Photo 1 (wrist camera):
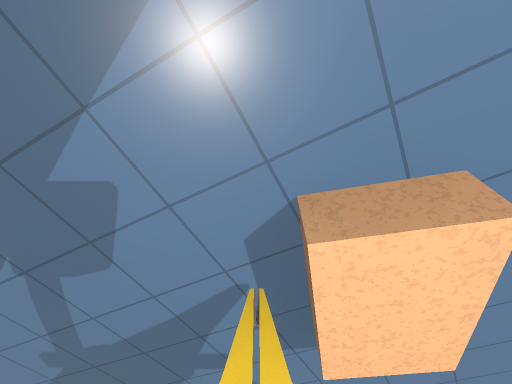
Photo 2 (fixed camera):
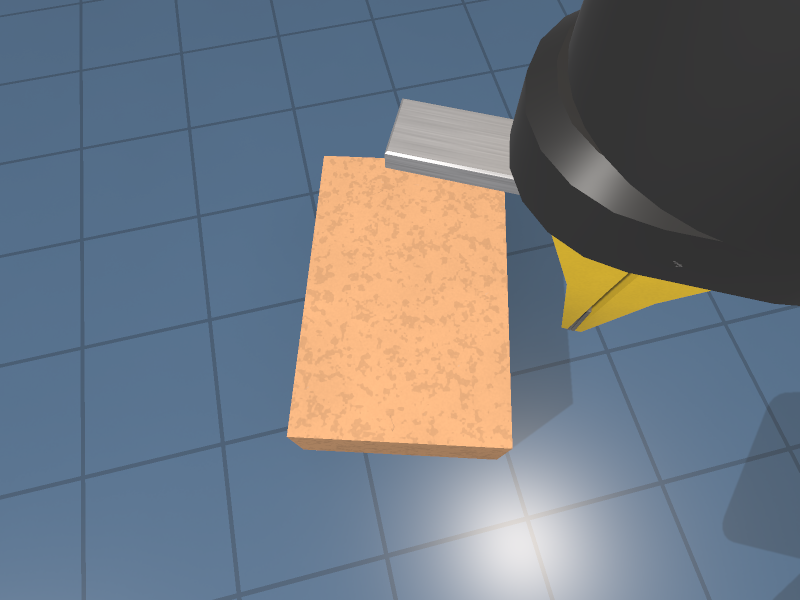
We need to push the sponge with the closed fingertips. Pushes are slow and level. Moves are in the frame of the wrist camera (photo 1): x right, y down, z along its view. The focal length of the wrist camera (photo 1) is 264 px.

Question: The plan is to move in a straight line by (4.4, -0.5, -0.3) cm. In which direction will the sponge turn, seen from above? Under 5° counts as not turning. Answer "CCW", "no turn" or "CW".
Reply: no turn

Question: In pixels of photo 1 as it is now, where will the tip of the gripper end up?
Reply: (345, 283)

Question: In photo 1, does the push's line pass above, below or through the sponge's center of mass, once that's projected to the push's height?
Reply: Through it

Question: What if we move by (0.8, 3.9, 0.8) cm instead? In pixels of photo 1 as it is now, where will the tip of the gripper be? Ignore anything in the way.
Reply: (272, 357)

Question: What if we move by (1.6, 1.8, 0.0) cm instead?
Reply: (287, 325)
